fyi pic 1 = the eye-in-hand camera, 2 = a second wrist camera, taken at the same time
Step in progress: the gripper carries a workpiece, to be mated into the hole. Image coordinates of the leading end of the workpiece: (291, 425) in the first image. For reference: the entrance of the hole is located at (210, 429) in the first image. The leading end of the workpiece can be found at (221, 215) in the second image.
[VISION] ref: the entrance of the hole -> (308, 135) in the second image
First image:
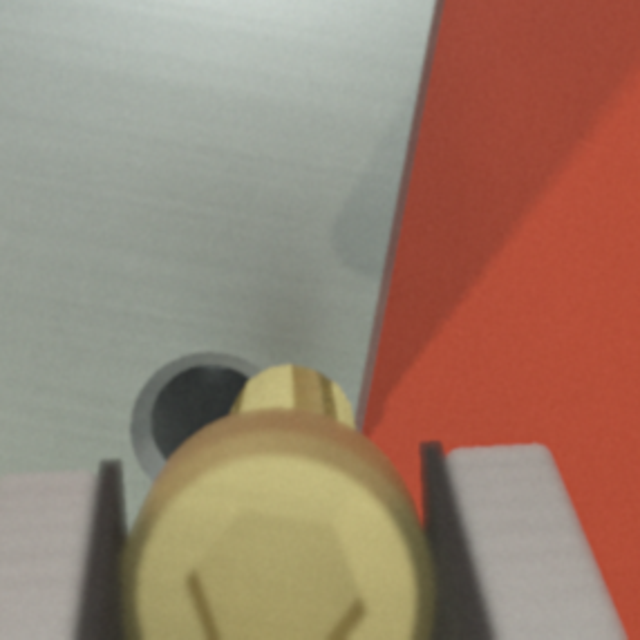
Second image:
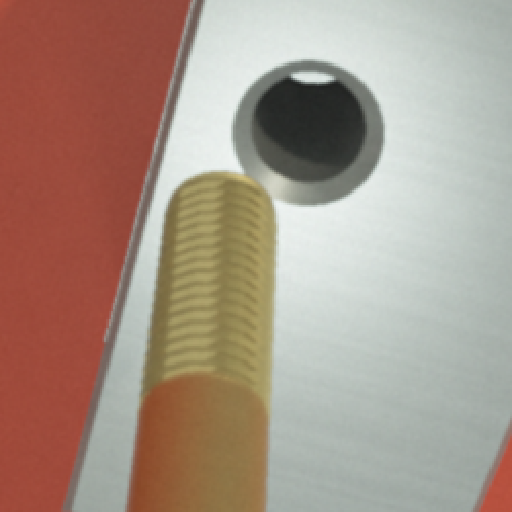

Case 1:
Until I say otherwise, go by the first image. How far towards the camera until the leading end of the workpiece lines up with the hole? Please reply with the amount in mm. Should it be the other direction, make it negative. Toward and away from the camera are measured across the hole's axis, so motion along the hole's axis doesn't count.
-5
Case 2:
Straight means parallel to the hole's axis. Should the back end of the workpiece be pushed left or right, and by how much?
Right, 2°
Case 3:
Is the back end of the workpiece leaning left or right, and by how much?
Left, 2°
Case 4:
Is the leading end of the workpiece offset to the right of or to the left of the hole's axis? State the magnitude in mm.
8 mm right
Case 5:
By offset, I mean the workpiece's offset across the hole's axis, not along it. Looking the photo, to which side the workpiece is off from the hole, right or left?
Right
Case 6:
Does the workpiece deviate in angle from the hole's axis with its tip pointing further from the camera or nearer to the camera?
Further
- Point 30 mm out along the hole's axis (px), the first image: (203, 554)
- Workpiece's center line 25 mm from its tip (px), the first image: (287, 472)
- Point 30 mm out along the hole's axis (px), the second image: (299, 246)
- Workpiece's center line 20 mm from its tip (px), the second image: (211, 337)
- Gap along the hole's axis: 13 mm
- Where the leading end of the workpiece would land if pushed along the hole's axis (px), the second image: (229, 171)
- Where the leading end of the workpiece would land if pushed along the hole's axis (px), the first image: (288, 382)
